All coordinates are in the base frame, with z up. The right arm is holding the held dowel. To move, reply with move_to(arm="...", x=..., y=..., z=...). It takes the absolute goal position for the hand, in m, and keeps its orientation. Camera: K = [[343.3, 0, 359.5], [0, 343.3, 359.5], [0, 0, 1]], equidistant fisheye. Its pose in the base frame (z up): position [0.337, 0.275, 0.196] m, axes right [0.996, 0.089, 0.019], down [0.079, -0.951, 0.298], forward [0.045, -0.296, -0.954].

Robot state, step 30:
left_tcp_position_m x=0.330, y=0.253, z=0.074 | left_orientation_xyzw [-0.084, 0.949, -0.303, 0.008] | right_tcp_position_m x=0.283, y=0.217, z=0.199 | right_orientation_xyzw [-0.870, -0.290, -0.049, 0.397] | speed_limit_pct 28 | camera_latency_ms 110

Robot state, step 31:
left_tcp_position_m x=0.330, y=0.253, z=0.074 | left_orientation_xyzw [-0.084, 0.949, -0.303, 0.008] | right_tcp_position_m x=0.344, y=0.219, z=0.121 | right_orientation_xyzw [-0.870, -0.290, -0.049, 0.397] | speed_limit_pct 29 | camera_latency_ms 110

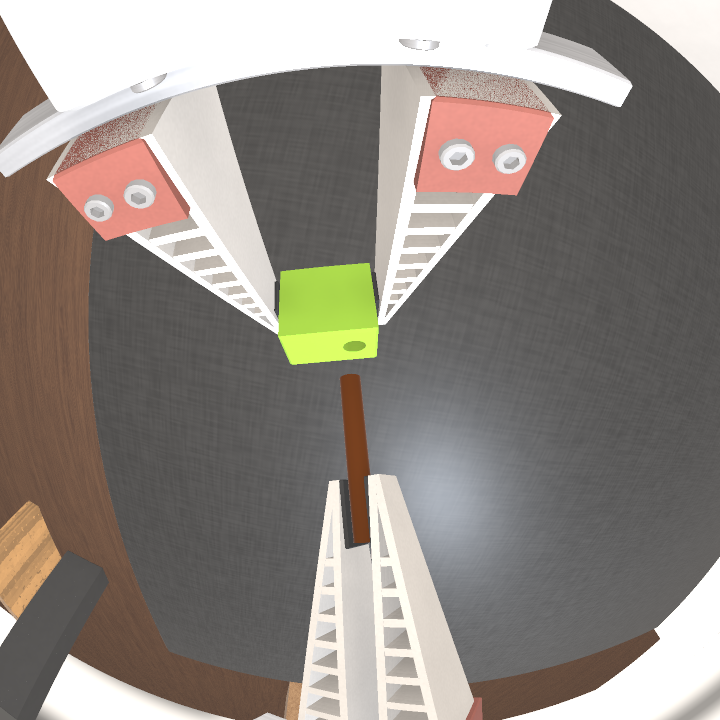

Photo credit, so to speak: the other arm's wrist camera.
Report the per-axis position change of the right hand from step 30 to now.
x=0.061, y=0.002, z=-0.078
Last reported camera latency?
110 ms
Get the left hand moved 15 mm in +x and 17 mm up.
move_to(arm="left", x=0.345, y=0.253, z=0.091)
